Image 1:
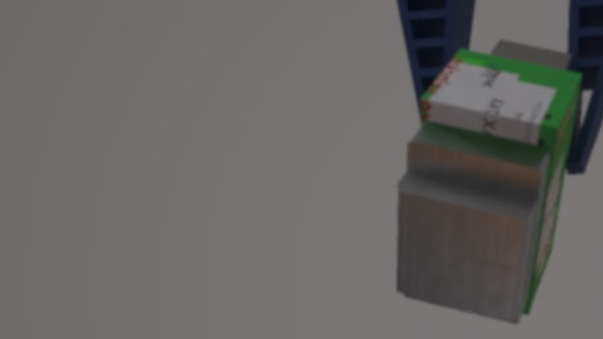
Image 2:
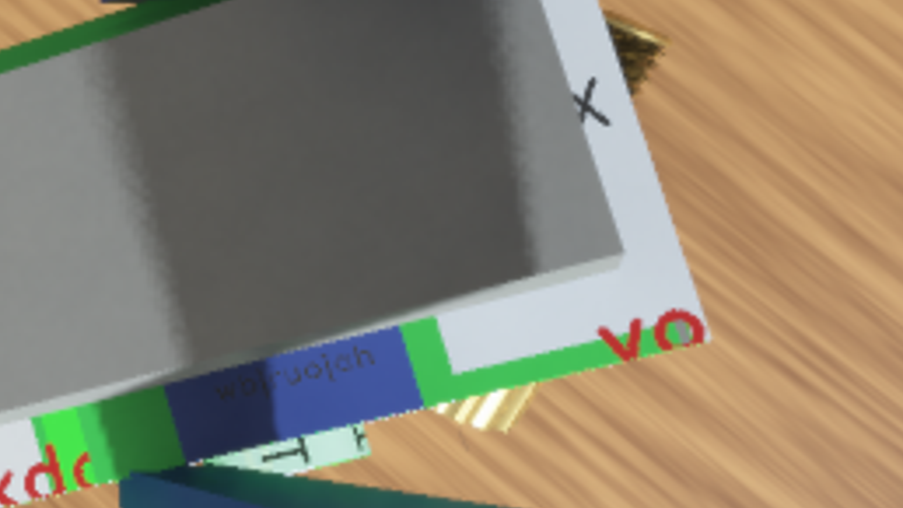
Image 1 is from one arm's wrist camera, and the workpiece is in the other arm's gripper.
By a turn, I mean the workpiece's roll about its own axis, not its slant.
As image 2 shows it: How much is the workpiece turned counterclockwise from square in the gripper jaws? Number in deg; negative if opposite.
14.3
